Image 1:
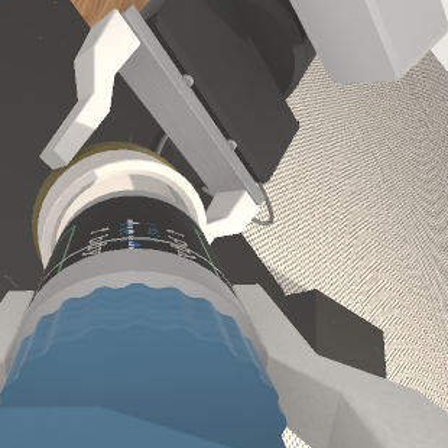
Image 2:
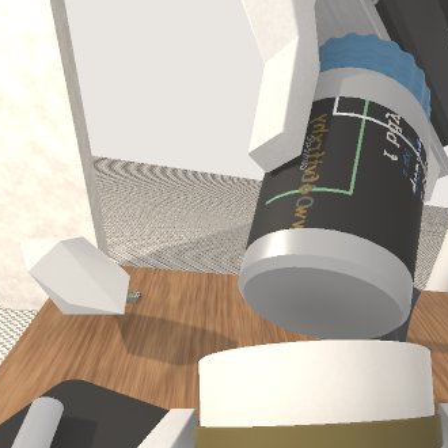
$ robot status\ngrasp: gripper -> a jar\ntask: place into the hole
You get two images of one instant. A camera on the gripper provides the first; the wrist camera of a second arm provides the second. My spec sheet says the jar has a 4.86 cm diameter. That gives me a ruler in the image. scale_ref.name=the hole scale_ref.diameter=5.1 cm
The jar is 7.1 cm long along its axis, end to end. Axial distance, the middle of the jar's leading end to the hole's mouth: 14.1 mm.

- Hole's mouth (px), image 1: (128, 246)
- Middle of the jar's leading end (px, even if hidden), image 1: (131, 262)
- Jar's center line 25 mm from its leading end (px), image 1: (132, 301)
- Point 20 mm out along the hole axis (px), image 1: (145, 272)
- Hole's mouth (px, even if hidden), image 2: (314, 360)
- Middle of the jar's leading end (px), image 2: (321, 310)
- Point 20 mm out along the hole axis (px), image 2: (310, 289)
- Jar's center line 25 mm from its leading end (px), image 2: (335, 234)
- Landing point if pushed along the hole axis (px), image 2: (323, 360)
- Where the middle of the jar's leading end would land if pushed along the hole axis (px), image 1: (120, 244)
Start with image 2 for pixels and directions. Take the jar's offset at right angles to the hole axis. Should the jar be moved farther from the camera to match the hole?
No
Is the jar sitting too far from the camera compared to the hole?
Yes
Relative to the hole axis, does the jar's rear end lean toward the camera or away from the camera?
Away
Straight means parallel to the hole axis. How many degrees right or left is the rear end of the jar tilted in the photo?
12° right.
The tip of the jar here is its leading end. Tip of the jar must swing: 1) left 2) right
2
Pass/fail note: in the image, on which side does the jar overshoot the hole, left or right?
Right
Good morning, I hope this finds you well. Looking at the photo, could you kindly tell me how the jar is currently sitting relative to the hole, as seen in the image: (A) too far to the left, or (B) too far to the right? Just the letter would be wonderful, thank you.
B
